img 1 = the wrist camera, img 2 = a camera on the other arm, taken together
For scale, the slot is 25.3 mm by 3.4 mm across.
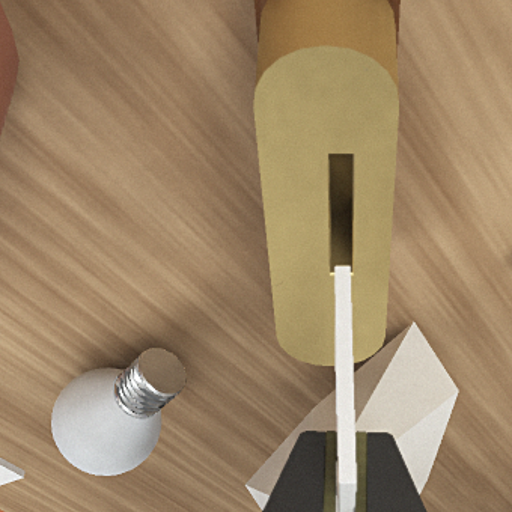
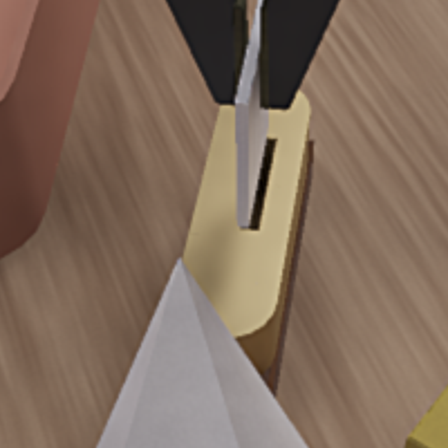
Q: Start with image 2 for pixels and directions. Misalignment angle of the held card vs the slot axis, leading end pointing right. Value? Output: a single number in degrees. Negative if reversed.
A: 0
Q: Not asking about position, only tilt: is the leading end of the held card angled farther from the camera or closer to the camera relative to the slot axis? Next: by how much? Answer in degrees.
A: farther, 5°
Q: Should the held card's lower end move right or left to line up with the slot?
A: right
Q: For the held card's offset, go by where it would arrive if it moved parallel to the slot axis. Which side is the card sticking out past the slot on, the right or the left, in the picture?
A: left
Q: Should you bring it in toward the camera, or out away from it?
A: Out away from it
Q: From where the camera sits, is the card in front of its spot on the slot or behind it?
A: in front
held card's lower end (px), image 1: (342, 311)
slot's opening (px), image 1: (341, 218)
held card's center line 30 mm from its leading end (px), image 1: (346, 502)
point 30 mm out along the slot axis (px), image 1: (340, 390)
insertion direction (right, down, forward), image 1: [0.02, -0.82, 0.57]
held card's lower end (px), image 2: (253, 175)
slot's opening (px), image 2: (259, 181)
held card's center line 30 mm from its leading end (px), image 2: (254, 56)
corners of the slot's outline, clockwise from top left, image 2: (260, 136), (276, 138), (258, 230), (240, 228)
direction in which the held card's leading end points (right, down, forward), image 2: [0.01, 0.51, 0.86]
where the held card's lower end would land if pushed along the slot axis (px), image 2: (253, 214)
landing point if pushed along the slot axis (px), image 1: (342, 257)
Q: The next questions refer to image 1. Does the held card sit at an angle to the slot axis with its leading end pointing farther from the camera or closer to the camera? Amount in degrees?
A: closer, 5°
